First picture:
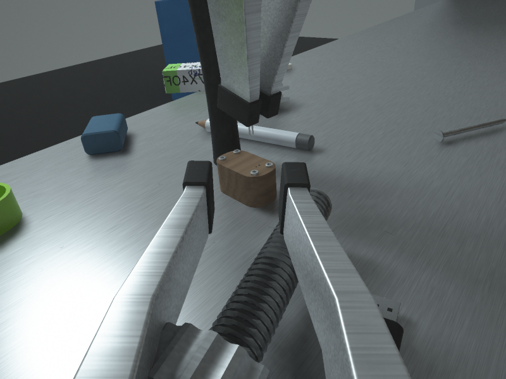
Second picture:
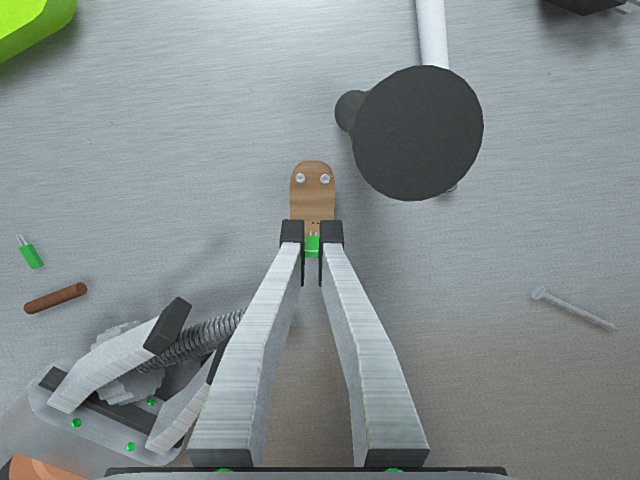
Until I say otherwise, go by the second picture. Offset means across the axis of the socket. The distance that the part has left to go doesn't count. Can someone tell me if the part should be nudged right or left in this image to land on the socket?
It should be nudged right.
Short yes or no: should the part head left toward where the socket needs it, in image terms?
No
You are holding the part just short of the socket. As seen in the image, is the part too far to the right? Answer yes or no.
No
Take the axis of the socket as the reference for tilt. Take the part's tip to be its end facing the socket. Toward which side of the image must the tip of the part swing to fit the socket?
Left
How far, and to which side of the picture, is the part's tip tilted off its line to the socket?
2° to the right
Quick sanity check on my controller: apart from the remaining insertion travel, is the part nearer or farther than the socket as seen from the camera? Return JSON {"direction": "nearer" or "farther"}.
{"direction": "nearer"}
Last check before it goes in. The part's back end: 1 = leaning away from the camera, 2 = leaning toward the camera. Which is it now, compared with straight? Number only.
1
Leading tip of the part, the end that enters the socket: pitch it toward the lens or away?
Away
